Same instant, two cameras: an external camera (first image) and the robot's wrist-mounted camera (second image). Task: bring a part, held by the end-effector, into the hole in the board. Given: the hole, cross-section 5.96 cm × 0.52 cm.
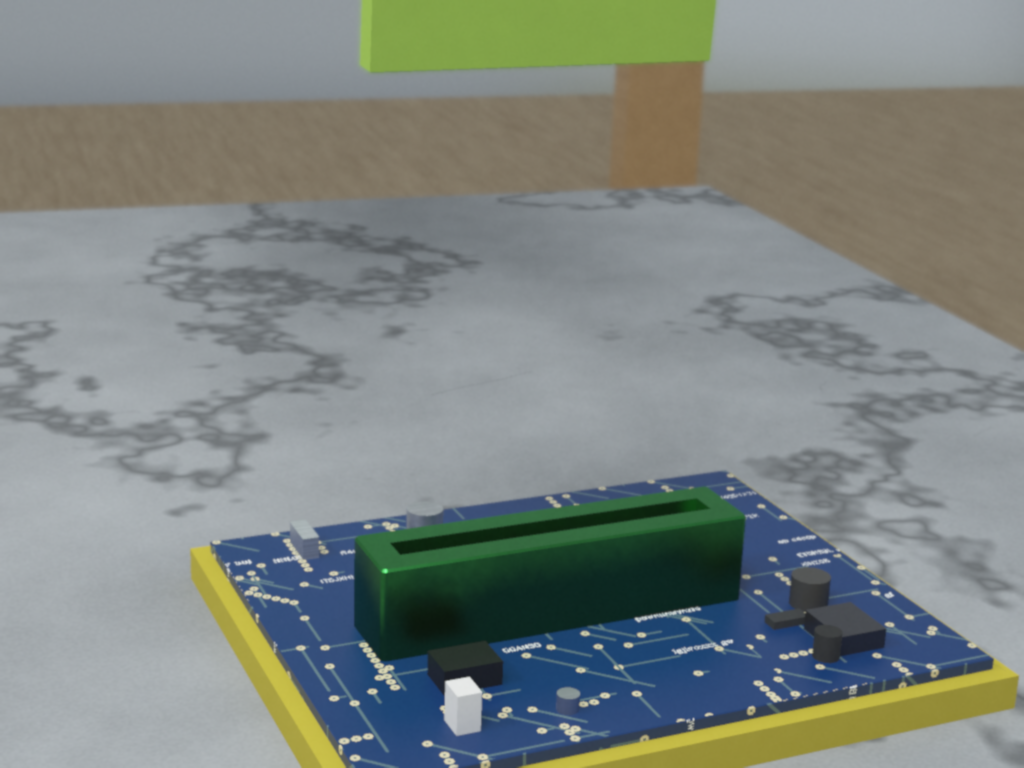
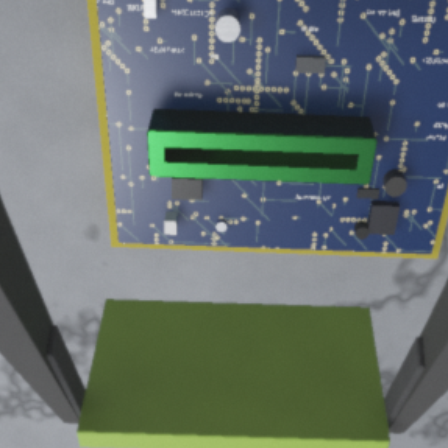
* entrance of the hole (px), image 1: (555, 525)
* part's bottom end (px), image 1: (541, 63)
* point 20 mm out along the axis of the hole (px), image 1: (560, 418)
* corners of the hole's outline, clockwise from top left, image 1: (389, 542), (696, 498), (710, 508), (400, 555)
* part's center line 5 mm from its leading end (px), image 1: (543, 32)
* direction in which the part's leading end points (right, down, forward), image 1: [-0.07, 0.92, 0.39]
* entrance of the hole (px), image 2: (261, 158)
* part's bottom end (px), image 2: (237, 310)
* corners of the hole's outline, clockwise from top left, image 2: (163, 146), (359, 154), (356, 170), (164, 162)
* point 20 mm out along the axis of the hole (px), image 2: (261, 189)
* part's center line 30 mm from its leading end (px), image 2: (234, 408)
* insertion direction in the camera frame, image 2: [0.01, -0.69, 0.73]
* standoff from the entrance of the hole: 80.3 mm
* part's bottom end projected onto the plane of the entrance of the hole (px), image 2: (241, 155)
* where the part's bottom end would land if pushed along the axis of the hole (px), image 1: (522, 527)
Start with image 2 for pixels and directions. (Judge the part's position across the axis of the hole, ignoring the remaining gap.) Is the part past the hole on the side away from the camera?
No
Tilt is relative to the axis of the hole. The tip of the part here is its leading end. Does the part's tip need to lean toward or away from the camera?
It needs to lean away from the camera.
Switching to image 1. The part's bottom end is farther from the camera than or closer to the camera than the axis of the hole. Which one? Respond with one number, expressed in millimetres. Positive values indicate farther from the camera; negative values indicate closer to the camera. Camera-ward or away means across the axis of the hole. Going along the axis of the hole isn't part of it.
-1.8
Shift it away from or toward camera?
Away
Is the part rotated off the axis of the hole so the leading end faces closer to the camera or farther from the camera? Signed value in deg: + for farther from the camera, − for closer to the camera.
4
